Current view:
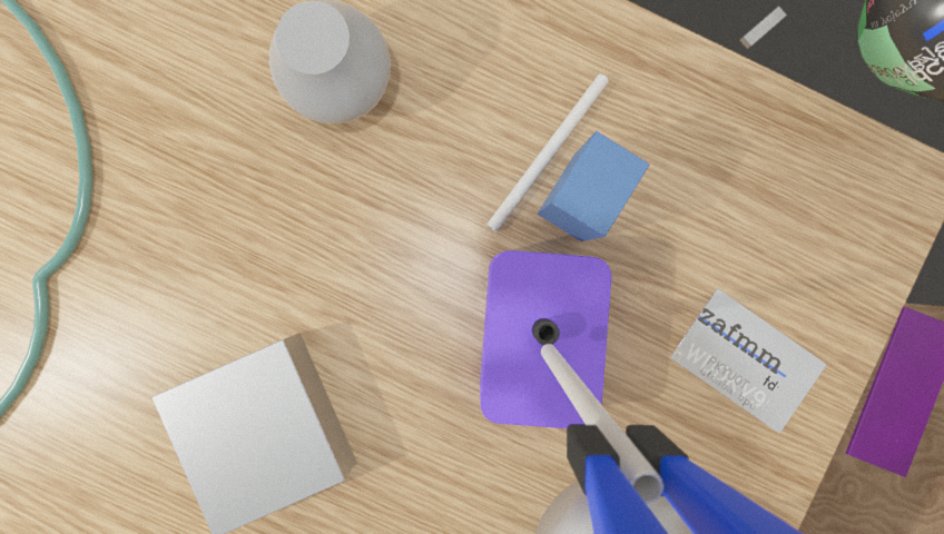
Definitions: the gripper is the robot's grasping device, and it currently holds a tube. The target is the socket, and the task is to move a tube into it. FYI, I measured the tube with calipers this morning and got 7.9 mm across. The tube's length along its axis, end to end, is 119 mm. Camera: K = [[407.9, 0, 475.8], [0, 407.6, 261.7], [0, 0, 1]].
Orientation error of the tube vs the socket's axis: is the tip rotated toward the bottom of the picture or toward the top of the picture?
up
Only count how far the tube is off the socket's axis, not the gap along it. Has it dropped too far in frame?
Yes
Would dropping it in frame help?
No
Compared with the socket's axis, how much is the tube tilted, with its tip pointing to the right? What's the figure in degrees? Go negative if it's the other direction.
-0.3
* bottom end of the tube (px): x=548, y=351
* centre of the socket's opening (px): x=547, y=333
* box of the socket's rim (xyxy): [539, 325, 555, 341]
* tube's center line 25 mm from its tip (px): x=558, y=365
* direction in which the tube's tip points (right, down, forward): [-0.01, -0.05, 1.00]
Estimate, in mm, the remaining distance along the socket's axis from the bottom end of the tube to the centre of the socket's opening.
Unclear when looking along the axis: probably 0 to 19 mm. A look from the side would help.
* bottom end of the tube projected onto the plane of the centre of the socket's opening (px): x=545, y=348
